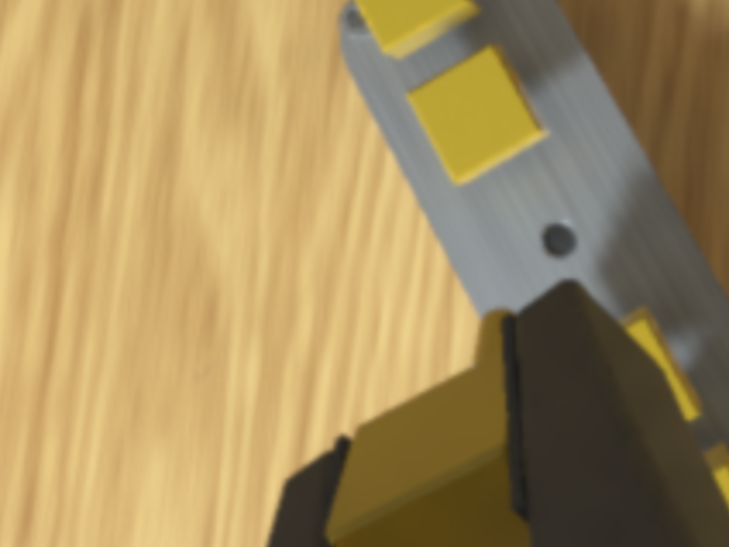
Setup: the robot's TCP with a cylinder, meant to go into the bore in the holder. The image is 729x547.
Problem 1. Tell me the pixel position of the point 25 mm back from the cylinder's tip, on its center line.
(477, 508)
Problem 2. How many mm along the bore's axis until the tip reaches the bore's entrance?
Hard to tell from nearly end-on: roughly 80 to 103 mm. A look from the side would help.
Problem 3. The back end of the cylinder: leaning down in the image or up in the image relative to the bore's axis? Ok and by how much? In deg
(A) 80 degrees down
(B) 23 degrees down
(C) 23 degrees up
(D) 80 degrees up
B
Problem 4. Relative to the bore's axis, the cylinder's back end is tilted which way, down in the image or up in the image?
Down
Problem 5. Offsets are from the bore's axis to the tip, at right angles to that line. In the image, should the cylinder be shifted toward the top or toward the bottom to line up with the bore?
Toward the top
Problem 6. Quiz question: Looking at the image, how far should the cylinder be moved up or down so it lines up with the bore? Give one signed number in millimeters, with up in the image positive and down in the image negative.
+4 mm
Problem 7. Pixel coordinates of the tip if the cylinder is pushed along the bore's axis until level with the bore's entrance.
(565, 264)
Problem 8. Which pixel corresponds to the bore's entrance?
(558, 239)
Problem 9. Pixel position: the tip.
(502, 330)
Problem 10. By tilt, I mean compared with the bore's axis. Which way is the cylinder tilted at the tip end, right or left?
Left
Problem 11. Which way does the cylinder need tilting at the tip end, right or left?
Right
